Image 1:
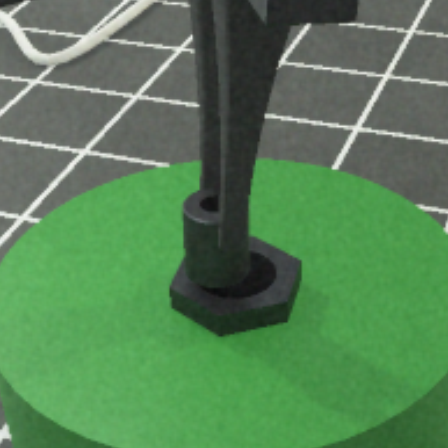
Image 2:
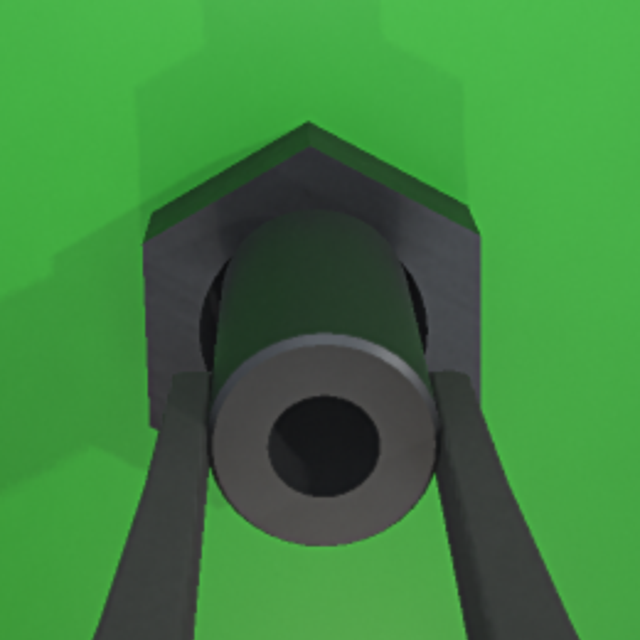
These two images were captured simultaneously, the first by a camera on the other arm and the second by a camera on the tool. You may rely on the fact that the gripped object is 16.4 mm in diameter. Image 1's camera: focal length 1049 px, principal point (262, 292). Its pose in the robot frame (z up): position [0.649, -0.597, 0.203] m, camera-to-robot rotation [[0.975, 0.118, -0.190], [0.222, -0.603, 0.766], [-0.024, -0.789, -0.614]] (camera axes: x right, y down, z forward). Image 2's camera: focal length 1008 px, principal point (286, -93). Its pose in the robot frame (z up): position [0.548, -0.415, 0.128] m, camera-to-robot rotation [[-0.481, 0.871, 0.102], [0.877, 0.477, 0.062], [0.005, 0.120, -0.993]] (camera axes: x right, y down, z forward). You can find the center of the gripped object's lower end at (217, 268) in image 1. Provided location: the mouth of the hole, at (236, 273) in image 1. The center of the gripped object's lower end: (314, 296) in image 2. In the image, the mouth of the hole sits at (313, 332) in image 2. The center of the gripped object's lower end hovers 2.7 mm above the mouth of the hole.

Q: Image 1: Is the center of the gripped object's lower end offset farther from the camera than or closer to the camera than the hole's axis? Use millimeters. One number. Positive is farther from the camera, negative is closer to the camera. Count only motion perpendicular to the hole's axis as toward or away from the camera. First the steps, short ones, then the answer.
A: Image 1: leading end at (217, 268), hole at (236, 273)
Image 2: leading end at (314, 296), hole at (313, 332)
Let g be the gap along the axis, d the offset away from image 1's camera, and s the offset to the right in image 1
s ≈ -4.8 mm
In image 1 it looks 1.5 mm out along the axis: 0.8 g + 0.6 d + 0.01 s = 1.5
In image 2 it looks 0.3 mm across the axis (right is positive): 0.96 d - 0.27 s = 0.3
Solving: g = 2.7 mm, d = -1.0 mm
Answer: -1.0
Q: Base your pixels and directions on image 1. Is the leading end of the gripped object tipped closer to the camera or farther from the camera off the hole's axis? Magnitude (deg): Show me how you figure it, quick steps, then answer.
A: If it were straight, the gripped object would be seen about 54° from end-on
It's seen about 54° from end-on
Its tail end leans 54 - 54 = 0°
Answer: 0°
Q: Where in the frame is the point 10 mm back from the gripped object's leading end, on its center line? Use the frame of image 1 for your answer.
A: (216, 236)
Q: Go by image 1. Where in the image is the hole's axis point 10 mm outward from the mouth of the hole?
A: (234, 241)
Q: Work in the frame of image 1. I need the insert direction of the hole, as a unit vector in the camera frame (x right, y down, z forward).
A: [0.02, 0.79, 0.61]
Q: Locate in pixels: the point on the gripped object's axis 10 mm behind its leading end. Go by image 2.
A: (319, 365)
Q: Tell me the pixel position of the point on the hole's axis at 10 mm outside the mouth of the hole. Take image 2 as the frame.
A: (317, 398)
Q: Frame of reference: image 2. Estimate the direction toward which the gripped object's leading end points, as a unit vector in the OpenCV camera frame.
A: [-0.01, -0.15, 0.99]
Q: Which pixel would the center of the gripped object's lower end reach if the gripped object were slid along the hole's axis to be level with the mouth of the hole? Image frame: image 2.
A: (313, 281)
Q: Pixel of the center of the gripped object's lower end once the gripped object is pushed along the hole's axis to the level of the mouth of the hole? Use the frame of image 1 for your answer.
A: (217, 276)
